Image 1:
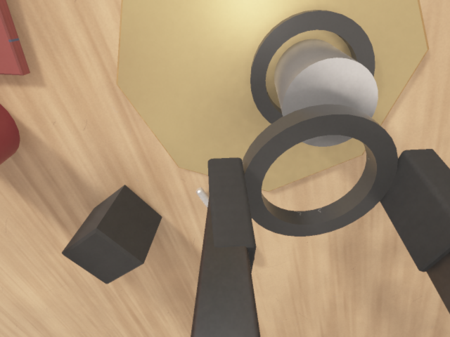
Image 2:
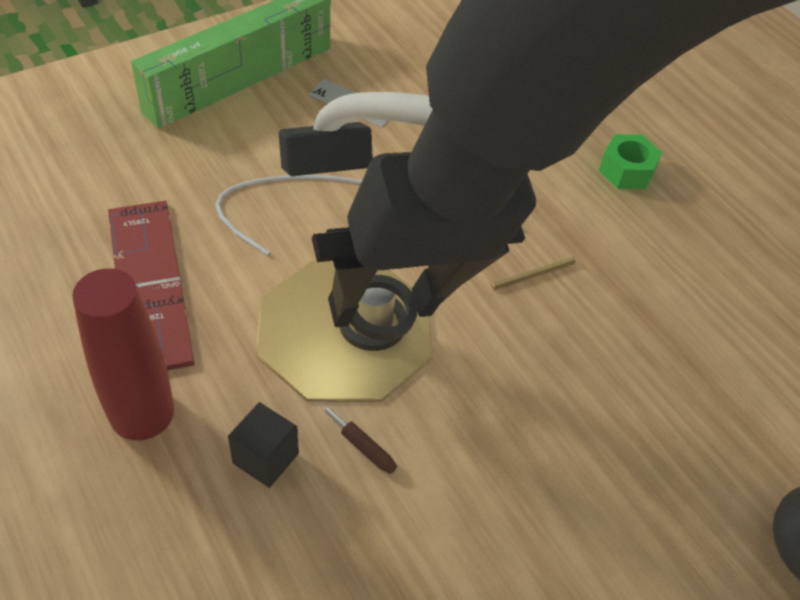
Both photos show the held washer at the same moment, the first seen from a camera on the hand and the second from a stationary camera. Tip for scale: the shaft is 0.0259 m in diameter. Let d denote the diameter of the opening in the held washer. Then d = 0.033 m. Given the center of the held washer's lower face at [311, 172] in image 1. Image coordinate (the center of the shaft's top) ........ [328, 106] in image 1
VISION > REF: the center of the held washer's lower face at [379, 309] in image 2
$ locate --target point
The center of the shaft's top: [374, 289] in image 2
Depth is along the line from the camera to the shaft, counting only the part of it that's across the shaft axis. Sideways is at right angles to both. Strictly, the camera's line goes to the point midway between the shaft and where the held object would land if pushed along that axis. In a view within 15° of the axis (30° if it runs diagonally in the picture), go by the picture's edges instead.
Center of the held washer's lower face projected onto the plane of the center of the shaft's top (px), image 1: [308, 164]
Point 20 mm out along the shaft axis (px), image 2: [376, 269]

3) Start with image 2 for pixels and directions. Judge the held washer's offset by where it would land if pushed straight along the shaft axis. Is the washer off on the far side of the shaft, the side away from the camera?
No

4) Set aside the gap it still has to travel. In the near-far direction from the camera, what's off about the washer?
It's too near the camera.
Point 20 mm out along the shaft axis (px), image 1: [349, 136]
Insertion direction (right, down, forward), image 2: [-0.06, 0.61, 0.79]
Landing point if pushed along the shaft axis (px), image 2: [379, 314]
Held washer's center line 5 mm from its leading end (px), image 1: [317, 182]
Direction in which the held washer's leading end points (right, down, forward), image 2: [-0.23, 0.58, 0.78]

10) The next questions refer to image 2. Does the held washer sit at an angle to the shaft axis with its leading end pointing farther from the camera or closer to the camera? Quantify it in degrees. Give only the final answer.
Farther, 1 degree
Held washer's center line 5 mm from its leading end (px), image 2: [381, 305]

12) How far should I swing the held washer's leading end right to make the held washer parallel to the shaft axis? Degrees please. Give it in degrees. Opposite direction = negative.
10

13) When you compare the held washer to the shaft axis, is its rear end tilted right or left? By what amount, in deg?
Right, 10 degrees
